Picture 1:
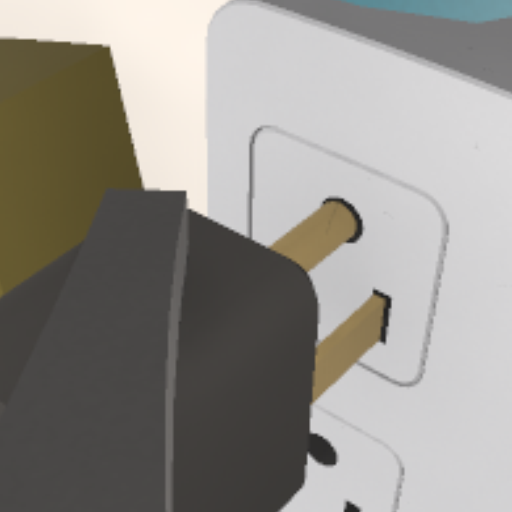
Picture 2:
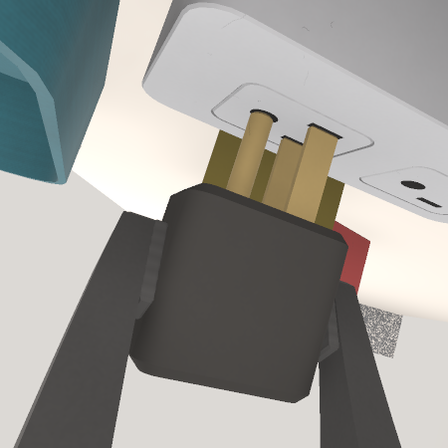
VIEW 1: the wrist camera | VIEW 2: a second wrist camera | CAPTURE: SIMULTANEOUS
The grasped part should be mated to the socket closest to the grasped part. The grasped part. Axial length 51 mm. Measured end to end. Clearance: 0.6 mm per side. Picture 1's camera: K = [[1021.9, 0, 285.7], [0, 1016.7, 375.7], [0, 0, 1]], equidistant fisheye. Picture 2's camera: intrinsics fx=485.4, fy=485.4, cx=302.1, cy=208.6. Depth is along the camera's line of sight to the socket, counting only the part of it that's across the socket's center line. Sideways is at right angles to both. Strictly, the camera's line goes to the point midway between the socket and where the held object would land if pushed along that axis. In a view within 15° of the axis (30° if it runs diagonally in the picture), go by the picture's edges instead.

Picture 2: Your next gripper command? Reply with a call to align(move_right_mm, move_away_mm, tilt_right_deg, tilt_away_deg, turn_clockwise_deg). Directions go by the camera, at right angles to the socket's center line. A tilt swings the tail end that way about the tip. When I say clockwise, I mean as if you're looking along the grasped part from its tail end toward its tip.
align(0.3, 0.1, 0, 0, 0)
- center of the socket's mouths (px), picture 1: [337, 260]
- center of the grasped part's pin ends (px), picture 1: [337, 259]
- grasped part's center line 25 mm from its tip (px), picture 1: [194, 378]
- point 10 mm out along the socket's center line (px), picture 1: [285, 304]
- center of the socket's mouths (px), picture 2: [289, 127]
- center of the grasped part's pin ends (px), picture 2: [287, 127]
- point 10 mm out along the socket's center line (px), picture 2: [275, 172]
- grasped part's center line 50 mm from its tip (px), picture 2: [211, 373]
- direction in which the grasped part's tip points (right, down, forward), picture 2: [0.27, -0.94, 0.20]
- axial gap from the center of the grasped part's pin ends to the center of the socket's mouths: 0.2 mm
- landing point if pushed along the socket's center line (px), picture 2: [287, 127]
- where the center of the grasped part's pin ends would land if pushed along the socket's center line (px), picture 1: [337, 258]
